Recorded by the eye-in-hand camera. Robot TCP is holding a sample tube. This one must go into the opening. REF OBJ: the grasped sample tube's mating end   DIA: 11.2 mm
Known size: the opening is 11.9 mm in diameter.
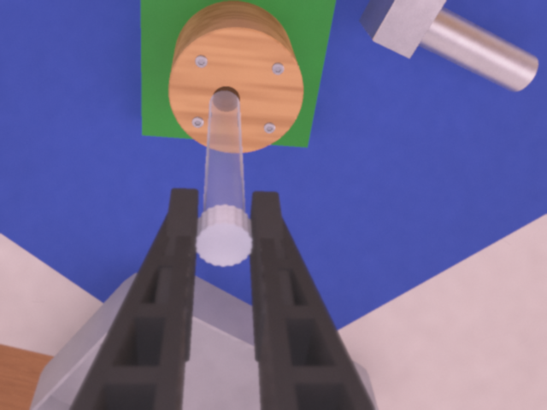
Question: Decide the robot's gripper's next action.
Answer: Move the sample tube 1 mm to the right and 12 mm further from the camera. Then slide it straight in.
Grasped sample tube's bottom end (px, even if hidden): (224, 103)
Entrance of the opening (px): (226, 99)
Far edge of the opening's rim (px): (226, 111)
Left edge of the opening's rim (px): (212, 99)
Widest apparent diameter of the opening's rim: 28 px
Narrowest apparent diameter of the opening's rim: 26 px
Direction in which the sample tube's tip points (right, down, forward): [-0.07, -0.59, 0.80]
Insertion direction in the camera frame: [-0.09, -0.58, 0.81]
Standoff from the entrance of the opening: 31 mm
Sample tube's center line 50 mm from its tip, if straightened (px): (227, 177)
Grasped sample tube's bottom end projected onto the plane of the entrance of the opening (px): (223, 71)
